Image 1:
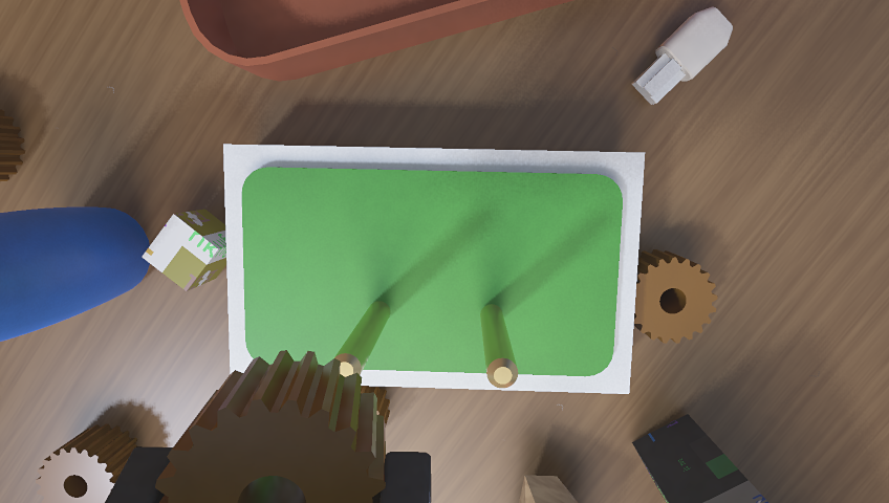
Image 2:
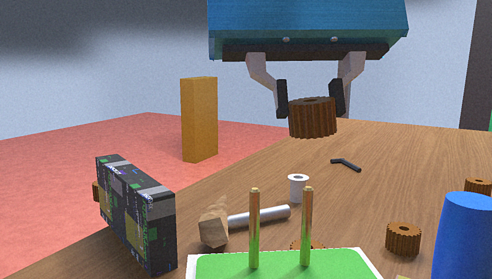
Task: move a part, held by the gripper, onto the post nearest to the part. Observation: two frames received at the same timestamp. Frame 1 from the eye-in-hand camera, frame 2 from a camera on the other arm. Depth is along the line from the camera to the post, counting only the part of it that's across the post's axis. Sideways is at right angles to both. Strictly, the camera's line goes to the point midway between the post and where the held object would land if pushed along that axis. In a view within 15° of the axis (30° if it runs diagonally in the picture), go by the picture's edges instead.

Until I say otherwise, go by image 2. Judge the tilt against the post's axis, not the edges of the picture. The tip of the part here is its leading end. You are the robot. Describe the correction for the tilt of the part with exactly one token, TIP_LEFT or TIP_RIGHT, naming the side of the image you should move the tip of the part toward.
TIP_LEFT

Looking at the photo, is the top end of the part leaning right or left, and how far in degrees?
Left, 7°

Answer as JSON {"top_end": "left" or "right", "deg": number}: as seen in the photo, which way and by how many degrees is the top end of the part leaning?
{"top_end": "left", "deg": 7}

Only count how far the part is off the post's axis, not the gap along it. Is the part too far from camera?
No

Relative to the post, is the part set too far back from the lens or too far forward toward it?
Too far forward toward the lens, 1.2 mm.

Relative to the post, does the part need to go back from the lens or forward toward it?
Back from the lens, 1.2 mm.

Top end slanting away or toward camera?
toward

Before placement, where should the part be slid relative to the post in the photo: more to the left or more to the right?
It should be slid more to the left.

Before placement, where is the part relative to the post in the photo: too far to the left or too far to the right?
It's too far to the right.
